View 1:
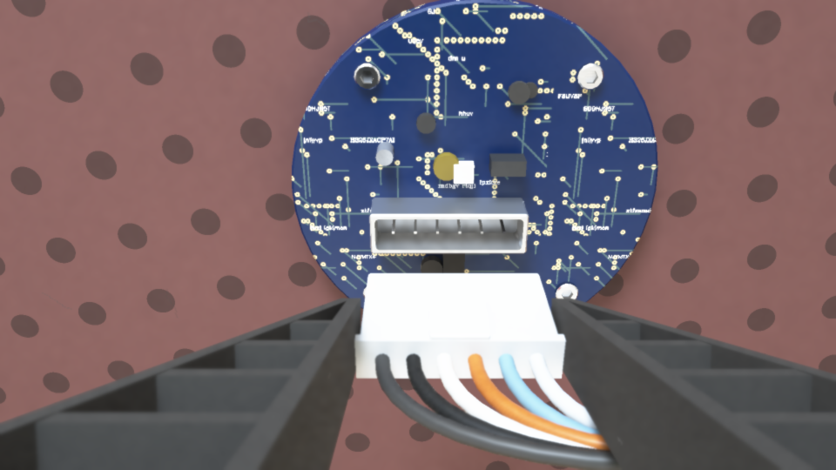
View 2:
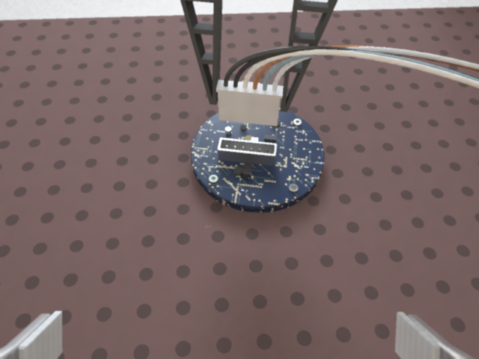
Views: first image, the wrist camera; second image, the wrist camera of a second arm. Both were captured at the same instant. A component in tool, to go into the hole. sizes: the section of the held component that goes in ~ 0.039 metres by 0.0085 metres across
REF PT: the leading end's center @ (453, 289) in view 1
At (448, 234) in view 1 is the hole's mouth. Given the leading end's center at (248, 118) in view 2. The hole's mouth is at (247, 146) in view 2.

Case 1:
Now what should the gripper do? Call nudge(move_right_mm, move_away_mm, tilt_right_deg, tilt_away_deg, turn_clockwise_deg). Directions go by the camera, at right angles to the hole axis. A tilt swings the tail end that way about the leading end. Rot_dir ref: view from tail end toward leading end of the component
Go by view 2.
nudge(0.1, 0.0, 0, 0, 0)

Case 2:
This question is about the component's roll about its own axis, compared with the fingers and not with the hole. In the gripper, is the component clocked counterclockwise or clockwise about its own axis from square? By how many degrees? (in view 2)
0°
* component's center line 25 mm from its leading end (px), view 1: (459, 353)
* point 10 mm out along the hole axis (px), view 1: (450, 252)
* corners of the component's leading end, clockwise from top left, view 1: (368, 272), (539, 272), (536, 304), (369, 304)
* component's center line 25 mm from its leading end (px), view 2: (249, 90)
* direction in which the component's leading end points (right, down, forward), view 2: [-0.02, 0.59, 0.81]
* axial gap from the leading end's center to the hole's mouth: 28.3 mm
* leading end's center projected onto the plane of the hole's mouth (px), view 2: (247, 146)
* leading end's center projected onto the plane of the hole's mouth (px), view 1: (448, 234)
